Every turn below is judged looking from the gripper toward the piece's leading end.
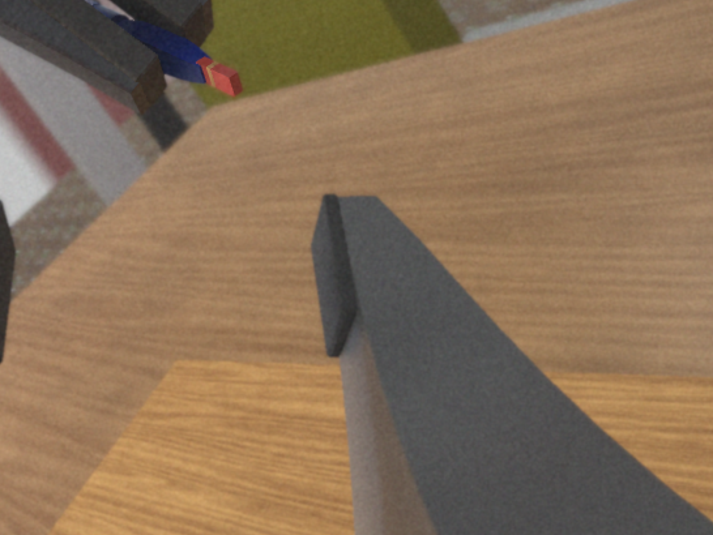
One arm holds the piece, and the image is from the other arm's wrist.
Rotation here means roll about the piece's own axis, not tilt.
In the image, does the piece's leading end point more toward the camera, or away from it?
toward
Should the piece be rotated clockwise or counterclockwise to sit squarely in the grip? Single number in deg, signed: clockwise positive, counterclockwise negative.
21
